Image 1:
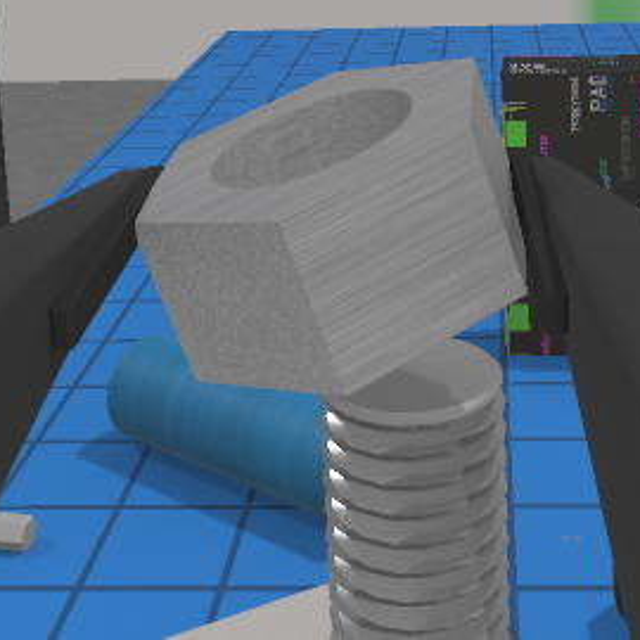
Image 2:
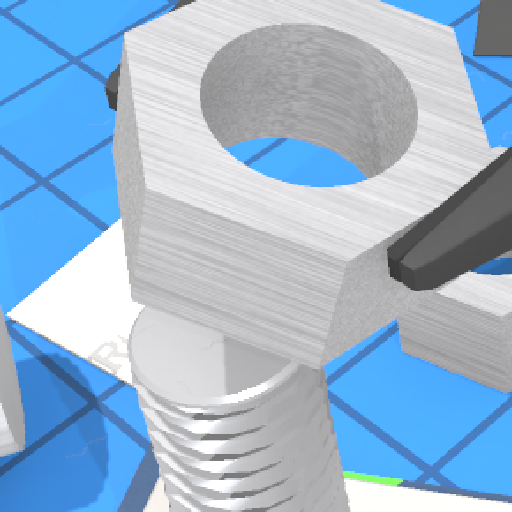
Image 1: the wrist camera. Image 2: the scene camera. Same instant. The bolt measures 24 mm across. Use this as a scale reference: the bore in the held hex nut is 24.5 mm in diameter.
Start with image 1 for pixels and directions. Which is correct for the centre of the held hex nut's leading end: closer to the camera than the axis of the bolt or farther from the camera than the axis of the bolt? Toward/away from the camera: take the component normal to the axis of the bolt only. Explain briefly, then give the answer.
Image 1: lower end at [369, 290], bolt at [411, 371]
Image 2: lower end at [285, 214], bolt at [220, 329]
Let g be the gap along the axis, d the offset away from image 1's camera, and s the offset to the right in image 1
s ≈ -4.8 mm
In image 1 it looks 9.4 mm out along the axis: 0.9 g + 0.43 d + 0.01 s = 9.4
In image 2 it looks 10.4 mm across the axis (right is positive): -0.82 d - 0.58 s = 10.4
Solving: g = 14.9 mm, d = -9.3 mm
=> Closer
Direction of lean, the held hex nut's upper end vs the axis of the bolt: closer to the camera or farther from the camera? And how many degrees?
Closer, 5 degrees
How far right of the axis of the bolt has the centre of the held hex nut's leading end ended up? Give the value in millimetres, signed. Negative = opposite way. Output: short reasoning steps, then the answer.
Lower end at [369, 290], bolt at [411, 371]
Gap along the axis ≈ 14.9 mm
Pushed straight on, it lands at [374, 408]
Its miss has a component of 38.9 px left
Scale that way ≈ 8.1 px/mm
Offset = 38.9 / 8.1 = 4.8 mm
=> -4.8
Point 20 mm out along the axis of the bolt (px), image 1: [406, 220]
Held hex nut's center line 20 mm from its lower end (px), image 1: [312, 138]
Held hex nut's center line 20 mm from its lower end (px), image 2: [310, 104]
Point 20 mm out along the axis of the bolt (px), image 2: [193, 212]
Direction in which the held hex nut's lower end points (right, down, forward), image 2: [-0.25, 0.67, 0.70]
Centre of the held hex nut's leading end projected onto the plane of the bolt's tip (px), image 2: [300, 300]
